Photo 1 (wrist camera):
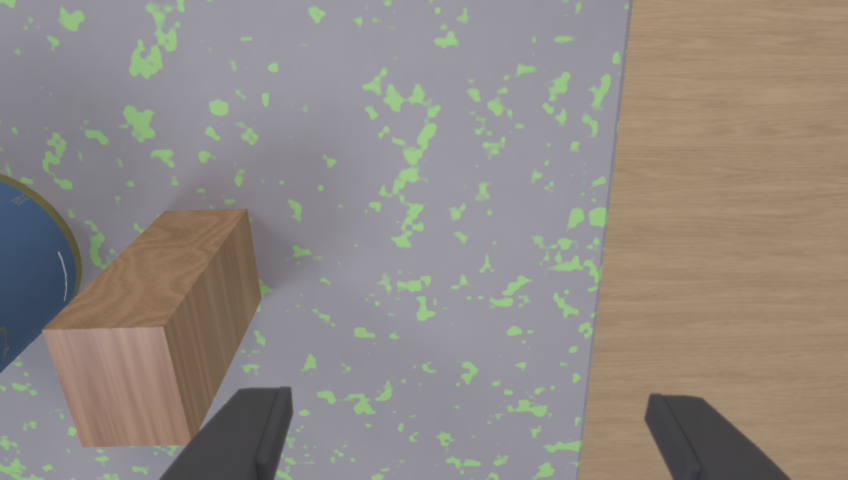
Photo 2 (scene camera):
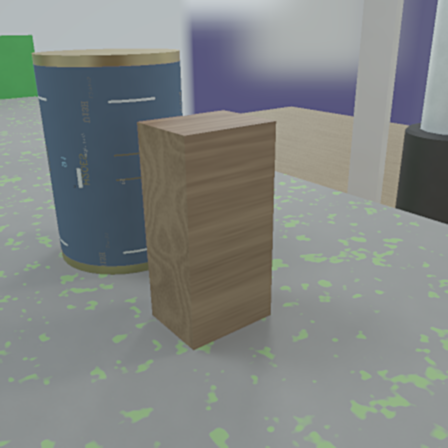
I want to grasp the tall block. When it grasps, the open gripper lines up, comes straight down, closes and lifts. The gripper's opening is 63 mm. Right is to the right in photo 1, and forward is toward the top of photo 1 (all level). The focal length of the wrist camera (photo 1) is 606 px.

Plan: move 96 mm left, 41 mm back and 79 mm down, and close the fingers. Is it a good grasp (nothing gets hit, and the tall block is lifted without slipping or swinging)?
Yes.

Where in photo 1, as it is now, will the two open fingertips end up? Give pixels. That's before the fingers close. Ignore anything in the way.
(56, 339) and (251, 342)
